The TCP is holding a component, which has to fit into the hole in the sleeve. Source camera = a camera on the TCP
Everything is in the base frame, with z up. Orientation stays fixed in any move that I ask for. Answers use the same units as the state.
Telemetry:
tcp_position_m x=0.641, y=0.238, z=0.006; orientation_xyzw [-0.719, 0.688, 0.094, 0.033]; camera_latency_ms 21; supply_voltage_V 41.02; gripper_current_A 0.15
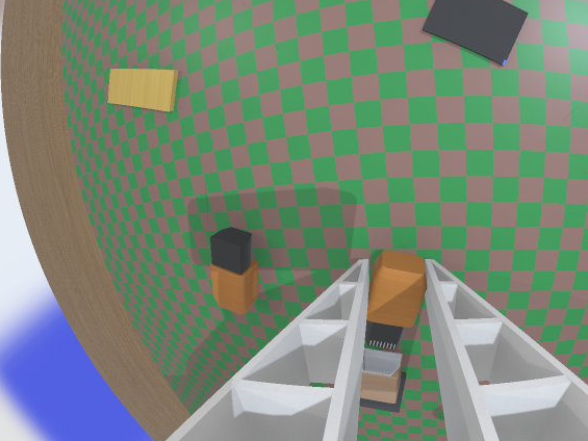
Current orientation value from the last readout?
[-0.719, 0.688, 0.094, 0.033]
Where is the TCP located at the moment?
x=0.641, y=0.238, z=0.006
